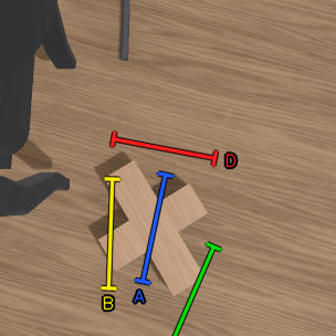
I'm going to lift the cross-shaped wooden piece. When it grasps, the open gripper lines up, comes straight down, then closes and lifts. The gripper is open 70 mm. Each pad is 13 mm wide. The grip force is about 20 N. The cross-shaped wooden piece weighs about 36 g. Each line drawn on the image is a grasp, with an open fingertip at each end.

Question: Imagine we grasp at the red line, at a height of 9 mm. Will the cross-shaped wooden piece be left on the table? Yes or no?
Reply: Yes
